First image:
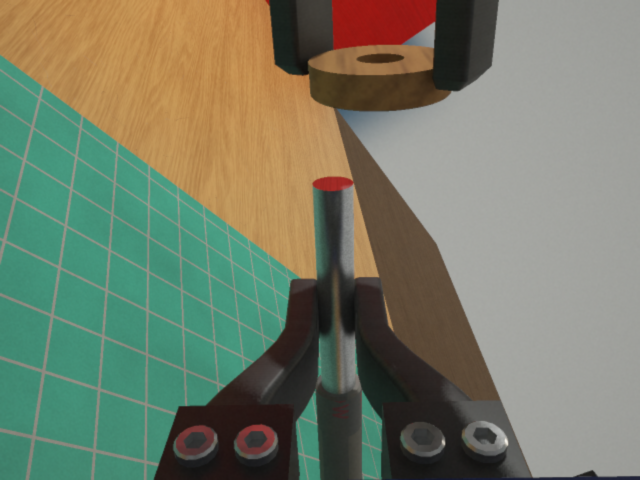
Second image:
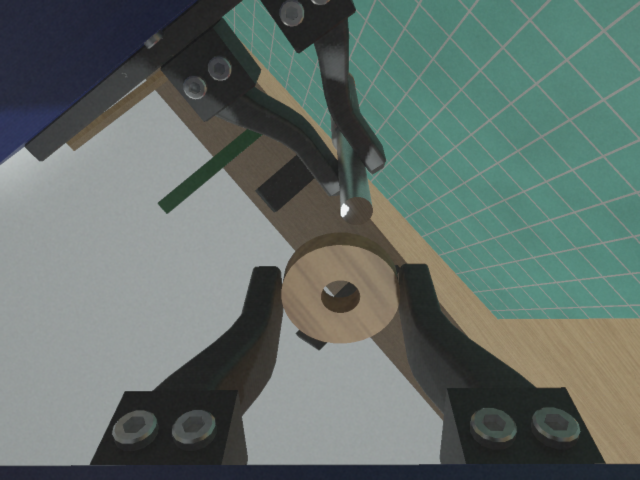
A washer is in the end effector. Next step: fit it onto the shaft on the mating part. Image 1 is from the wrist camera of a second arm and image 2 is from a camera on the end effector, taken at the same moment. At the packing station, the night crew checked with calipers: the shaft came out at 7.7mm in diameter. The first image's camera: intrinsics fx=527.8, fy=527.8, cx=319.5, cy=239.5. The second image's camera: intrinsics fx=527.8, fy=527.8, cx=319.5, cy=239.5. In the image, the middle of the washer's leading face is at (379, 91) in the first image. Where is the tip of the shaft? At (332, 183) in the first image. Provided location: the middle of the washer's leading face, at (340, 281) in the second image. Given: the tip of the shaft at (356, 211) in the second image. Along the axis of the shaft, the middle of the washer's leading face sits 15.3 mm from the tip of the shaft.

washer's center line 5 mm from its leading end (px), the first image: (380, 63)

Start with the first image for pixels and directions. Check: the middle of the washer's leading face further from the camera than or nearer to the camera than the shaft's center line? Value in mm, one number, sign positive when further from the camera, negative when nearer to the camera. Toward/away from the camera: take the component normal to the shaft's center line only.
5.9

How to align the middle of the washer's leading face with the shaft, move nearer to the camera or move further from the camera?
nearer
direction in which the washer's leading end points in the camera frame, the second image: [0.03, -0.48, 0.88]

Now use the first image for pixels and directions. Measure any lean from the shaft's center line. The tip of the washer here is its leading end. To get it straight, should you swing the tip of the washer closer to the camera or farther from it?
closer
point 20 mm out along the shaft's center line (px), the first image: (329, 71)
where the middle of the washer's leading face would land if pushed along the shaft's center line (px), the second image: (338, 245)
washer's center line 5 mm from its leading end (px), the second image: (340, 294)
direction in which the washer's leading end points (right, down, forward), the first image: [0.05, 0.87, 0.50]
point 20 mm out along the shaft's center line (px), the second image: (362, 257)
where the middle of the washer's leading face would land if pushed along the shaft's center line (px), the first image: (378, 171)

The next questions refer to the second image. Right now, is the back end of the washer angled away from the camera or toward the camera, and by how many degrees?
Toward the camera, 3 degrees

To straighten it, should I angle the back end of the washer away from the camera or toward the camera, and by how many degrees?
Away from the camera, 3 degrees
